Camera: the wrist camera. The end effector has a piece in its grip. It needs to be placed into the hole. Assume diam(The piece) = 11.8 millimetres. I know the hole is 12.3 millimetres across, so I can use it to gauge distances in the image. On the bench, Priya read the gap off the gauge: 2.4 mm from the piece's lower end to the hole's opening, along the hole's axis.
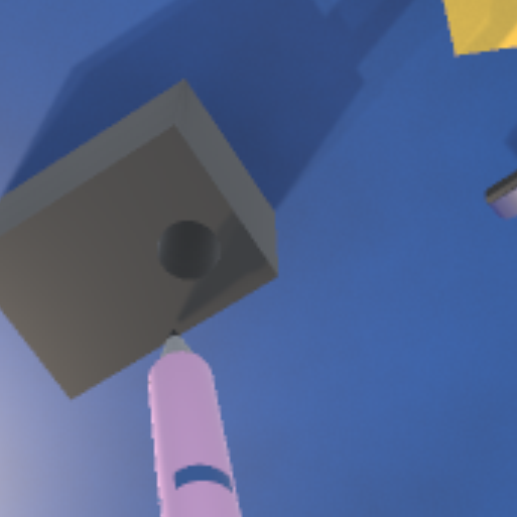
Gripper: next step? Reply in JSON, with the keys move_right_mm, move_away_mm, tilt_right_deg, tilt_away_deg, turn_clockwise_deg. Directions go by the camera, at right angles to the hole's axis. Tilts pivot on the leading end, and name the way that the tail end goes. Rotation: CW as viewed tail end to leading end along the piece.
{"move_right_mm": 0.8, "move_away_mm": -16.7, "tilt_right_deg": -7, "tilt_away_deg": 1, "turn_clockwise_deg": 0}
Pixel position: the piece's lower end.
x=173, y=332
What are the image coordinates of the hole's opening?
x=188, y=250
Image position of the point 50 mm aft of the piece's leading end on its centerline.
x=192, y=459
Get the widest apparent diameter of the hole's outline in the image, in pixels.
63 px
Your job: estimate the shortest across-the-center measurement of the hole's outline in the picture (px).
58 px
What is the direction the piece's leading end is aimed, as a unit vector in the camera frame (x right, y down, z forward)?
[-0.11, -0.35, 0.93]
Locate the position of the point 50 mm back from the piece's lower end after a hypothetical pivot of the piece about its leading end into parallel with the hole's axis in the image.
x=155, y=459
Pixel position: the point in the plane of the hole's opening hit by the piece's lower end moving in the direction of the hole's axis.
x=174, y=327
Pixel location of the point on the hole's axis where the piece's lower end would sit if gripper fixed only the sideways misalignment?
x=187, y=254
